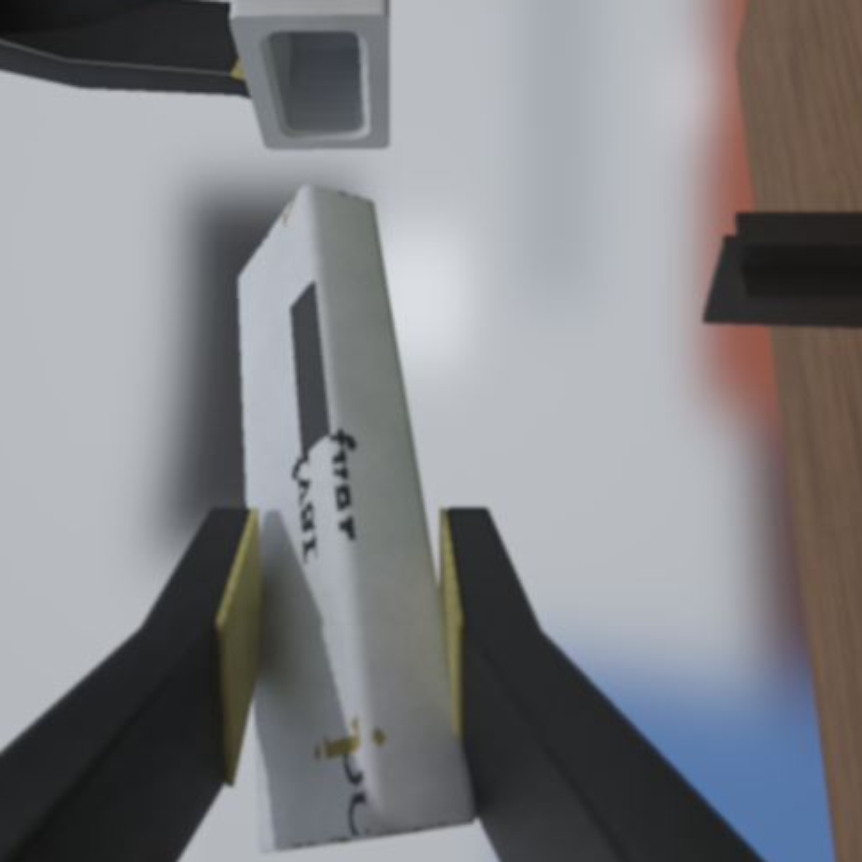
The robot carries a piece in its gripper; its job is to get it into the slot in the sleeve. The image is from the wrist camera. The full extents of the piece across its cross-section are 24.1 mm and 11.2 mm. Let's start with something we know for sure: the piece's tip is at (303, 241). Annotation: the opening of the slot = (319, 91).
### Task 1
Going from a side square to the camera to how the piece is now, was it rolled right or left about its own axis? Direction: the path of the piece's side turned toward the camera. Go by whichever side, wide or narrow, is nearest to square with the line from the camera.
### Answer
Right
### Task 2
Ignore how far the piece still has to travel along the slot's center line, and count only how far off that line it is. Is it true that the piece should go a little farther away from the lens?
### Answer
No
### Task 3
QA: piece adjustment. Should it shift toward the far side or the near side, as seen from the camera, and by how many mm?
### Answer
Near side, 6.0 mm
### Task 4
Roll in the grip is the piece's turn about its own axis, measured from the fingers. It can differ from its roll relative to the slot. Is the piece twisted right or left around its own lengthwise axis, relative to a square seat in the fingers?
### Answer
Right
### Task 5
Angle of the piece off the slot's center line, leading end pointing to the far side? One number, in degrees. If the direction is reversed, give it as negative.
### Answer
+14
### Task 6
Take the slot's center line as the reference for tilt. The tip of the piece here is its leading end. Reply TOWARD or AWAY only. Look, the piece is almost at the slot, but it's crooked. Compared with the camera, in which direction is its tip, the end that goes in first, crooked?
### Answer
AWAY
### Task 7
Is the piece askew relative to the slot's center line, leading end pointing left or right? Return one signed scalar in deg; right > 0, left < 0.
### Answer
-6
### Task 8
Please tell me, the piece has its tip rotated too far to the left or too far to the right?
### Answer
Too far to the left.
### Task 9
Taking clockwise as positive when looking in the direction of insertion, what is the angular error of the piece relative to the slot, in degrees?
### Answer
31°
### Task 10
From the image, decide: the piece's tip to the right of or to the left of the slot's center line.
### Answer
Left
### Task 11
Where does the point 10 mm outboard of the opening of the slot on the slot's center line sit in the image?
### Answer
(317, 150)
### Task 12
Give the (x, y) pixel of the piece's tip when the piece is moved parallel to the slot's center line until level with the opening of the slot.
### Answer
(309, 113)
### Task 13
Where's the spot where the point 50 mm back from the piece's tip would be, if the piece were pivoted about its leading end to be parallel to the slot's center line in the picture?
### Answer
(286, 632)
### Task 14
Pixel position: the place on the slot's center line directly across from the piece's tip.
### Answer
(314, 224)
